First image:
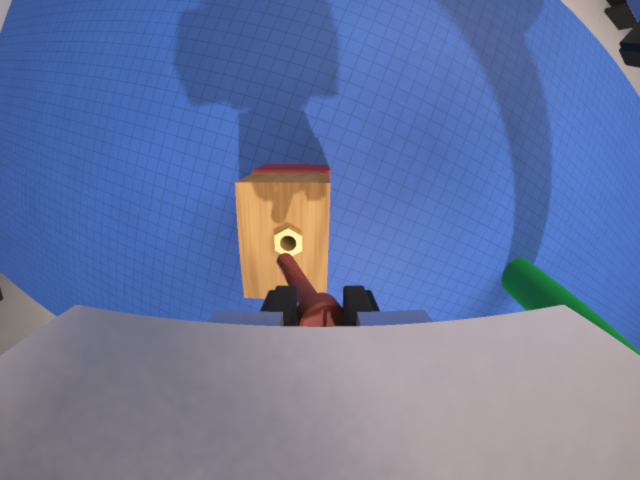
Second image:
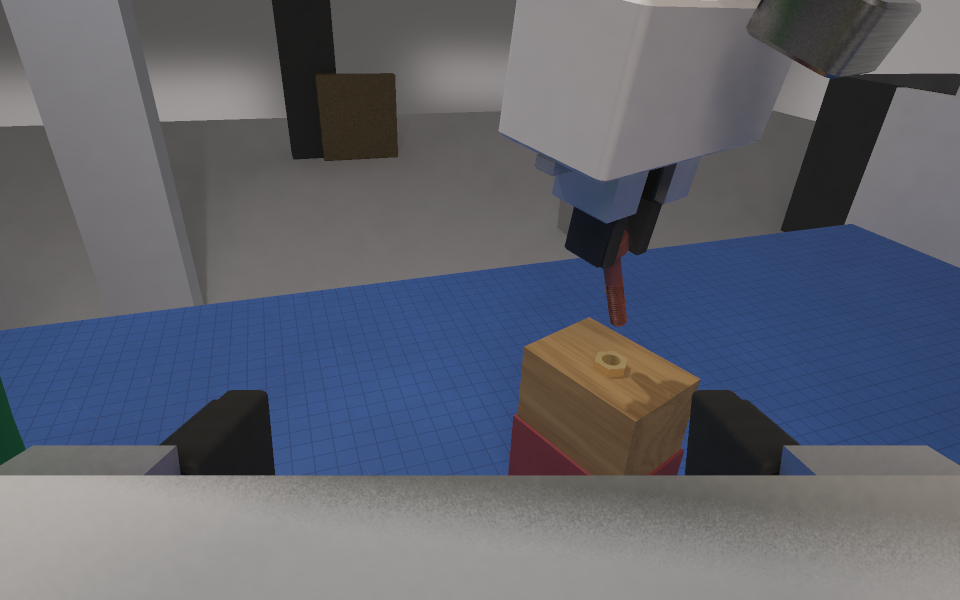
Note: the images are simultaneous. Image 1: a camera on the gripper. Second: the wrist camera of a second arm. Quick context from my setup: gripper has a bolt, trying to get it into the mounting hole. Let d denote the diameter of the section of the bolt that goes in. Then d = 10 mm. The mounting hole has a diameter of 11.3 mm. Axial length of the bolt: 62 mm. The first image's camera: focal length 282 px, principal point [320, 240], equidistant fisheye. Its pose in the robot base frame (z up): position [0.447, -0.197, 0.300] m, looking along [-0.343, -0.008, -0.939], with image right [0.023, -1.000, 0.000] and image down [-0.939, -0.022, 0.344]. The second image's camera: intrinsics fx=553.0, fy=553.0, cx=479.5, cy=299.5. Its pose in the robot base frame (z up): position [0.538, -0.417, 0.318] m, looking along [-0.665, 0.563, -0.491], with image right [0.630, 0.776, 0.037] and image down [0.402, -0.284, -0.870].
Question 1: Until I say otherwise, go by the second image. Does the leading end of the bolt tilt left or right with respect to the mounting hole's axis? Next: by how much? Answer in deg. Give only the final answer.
right, 11.4 degrees

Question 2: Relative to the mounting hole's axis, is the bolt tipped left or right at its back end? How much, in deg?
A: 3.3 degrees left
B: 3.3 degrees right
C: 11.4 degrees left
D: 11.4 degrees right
C

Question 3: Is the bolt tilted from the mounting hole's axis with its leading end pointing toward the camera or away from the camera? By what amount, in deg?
away, 17.2 degrees
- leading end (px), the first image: [284, 260]
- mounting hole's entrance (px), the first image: [288, 243]
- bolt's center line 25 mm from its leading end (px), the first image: [296, 280]
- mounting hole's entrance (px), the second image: [611, 359]
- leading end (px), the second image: [618, 320]
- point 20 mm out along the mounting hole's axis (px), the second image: [616, 332]
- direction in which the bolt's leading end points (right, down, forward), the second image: [0.24, 0.72, 0.65]
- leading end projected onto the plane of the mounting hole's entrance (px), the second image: [610, 360]
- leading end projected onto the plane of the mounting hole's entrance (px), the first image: [289, 242]

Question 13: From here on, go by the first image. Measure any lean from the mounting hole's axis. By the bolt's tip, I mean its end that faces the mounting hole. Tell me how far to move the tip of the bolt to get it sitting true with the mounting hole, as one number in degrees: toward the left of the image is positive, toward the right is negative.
-19.9°
